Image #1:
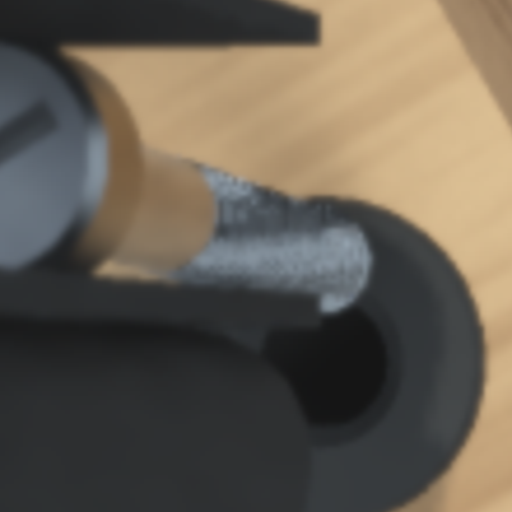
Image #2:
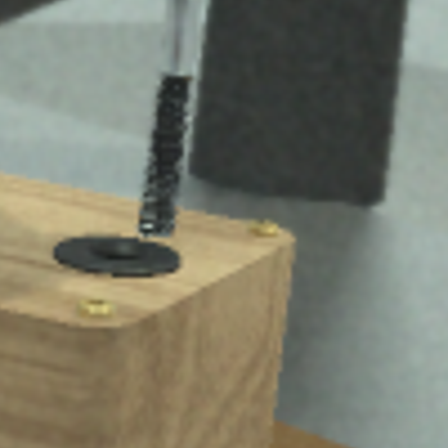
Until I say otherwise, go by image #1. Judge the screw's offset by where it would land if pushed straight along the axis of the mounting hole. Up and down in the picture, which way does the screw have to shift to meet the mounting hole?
Down

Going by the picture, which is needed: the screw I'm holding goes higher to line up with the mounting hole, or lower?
lower

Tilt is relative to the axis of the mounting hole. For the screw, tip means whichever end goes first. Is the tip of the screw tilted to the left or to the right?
The tip is tilted to the right.

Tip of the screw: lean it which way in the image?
Left

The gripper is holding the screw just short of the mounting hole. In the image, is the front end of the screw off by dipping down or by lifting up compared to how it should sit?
down

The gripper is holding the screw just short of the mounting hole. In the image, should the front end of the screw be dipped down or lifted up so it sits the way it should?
up

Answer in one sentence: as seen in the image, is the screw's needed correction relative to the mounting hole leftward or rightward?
Its needed correction is leftward.

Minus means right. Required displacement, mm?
0.7 mm

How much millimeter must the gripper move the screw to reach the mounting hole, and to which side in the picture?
0.7 mm to the left
